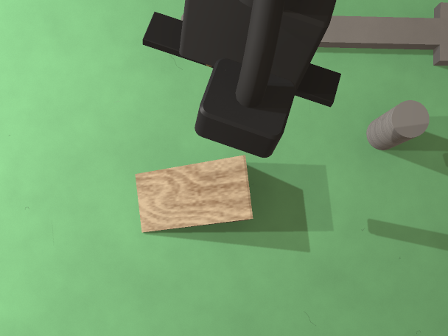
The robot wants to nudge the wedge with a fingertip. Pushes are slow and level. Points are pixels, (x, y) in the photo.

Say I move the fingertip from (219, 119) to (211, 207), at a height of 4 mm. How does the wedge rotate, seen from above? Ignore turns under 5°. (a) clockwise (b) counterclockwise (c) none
a
